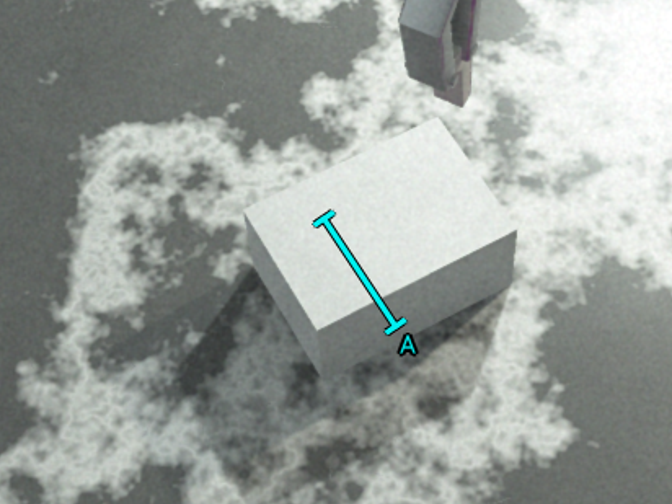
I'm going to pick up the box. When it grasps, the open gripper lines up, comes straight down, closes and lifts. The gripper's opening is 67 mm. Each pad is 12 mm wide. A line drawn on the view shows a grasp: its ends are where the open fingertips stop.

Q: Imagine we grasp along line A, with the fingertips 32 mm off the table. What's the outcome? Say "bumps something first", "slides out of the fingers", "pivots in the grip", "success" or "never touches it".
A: bumps something first
